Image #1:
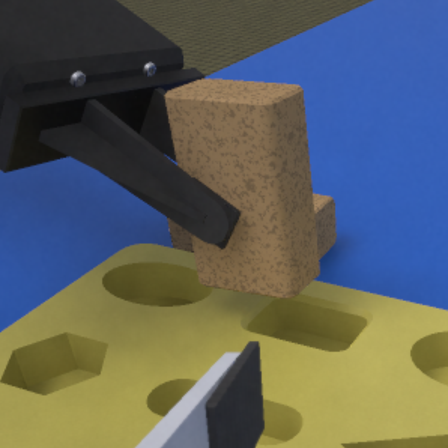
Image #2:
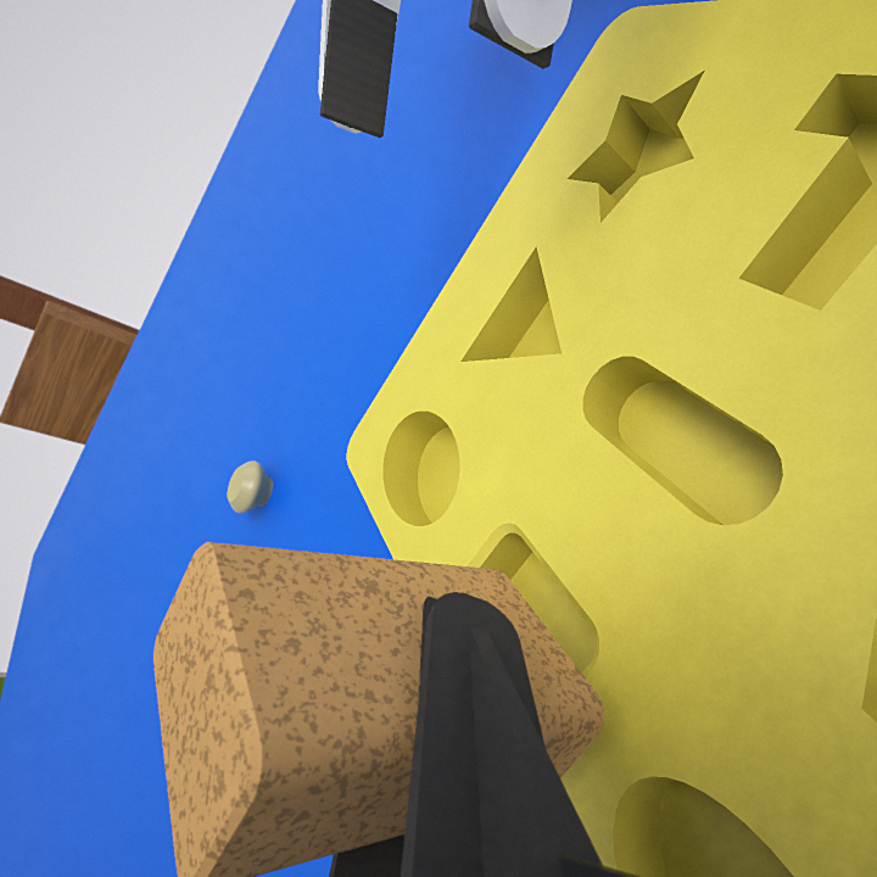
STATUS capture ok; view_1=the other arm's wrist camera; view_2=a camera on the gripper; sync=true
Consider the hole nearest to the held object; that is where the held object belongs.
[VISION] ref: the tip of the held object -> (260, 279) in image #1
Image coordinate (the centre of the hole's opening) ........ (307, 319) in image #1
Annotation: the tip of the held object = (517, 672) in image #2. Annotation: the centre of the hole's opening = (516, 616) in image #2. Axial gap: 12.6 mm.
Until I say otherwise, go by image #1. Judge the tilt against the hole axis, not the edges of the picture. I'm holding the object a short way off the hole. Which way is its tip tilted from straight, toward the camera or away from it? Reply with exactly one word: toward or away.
toward

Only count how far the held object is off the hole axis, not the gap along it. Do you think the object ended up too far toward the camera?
No

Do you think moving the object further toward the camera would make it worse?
No

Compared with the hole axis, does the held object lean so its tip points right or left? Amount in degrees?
right, 1 degree

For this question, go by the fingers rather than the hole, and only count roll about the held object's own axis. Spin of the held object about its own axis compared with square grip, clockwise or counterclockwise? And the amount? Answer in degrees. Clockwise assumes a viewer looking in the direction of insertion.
0 degrees

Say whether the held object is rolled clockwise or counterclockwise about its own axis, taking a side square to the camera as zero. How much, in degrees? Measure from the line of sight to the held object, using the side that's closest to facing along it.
clockwise, 33 degrees

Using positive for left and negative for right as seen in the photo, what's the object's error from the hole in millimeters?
+14.5 mm

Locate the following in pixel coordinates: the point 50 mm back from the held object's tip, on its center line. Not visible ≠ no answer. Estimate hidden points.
(239, 129)

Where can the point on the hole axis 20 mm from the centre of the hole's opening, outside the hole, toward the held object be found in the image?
(303, 269)

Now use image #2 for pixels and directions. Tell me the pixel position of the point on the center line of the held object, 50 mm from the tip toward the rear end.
(278, 688)

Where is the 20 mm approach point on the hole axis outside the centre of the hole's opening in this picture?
(453, 605)

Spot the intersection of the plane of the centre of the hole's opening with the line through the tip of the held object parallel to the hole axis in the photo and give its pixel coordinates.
(557, 675)

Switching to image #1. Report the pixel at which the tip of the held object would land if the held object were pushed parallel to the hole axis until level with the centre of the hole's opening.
(264, 310)

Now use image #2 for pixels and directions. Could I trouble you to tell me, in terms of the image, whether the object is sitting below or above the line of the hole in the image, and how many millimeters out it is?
Below, 11.0 mm

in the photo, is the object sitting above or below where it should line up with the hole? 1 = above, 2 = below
2
